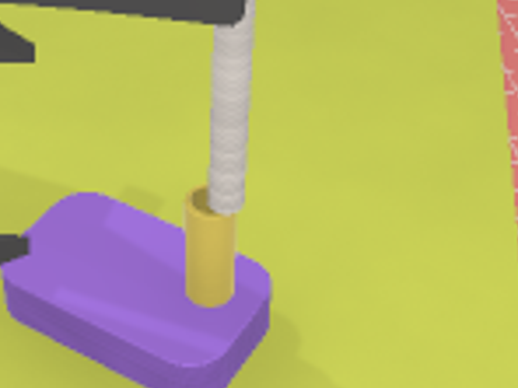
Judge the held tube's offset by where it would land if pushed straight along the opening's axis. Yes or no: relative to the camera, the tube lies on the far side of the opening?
No
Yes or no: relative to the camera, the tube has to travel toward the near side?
No
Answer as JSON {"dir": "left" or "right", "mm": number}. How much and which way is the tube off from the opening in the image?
{"dir": "right", "mm": 3.6}
